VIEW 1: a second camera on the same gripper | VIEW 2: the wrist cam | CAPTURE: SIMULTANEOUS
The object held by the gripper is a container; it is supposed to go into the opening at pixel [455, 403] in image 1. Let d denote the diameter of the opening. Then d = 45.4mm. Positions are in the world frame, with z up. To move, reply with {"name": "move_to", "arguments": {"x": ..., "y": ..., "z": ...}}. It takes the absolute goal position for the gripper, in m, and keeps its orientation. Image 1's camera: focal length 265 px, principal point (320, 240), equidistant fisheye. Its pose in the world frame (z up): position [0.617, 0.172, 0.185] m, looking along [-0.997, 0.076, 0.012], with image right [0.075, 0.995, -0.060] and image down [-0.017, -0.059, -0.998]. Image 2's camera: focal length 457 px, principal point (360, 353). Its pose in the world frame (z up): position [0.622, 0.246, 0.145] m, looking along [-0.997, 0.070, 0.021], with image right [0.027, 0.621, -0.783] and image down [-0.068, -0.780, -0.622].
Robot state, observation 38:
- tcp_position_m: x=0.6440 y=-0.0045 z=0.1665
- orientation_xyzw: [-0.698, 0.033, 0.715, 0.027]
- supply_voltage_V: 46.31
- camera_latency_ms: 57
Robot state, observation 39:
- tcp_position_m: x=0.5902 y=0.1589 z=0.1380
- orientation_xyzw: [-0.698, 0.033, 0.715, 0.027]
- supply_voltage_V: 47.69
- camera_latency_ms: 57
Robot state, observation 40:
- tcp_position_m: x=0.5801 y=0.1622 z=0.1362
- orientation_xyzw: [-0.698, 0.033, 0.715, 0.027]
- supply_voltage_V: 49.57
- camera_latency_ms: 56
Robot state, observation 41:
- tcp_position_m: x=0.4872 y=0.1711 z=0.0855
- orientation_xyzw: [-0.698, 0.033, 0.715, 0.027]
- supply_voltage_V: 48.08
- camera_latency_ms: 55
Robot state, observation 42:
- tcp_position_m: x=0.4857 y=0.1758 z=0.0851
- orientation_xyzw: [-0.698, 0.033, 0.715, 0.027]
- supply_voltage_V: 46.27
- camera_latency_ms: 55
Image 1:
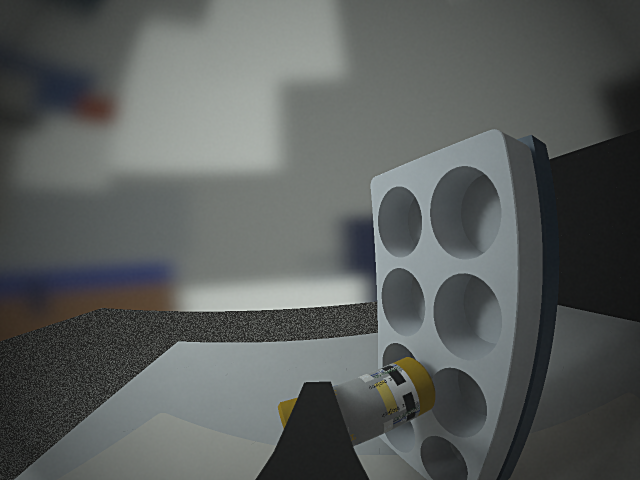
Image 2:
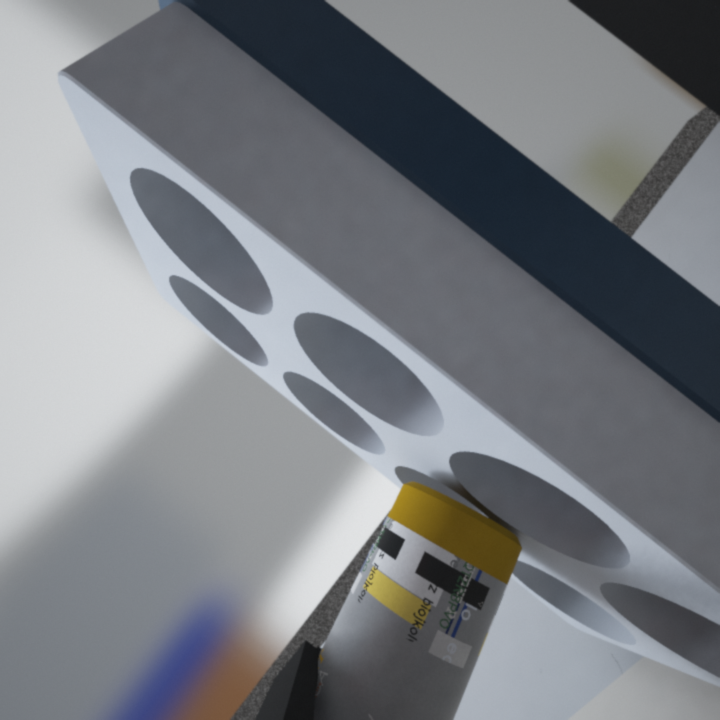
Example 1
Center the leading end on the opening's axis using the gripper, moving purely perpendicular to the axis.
{"name": "move_to", "arguments": {"x": 0.5129, "y": 0.1843, "z": 0.0813}}

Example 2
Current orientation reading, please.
[-0.698, 0.033, 0.715, 0.027]

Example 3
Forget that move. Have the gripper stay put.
{"name": "move_to", "arguments": {"x": 0.4857, "y": 0.1758, "z": 0.0851}}

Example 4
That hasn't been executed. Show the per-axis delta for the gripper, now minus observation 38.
x=-0.1583 y=0.1803 z=-0.0814
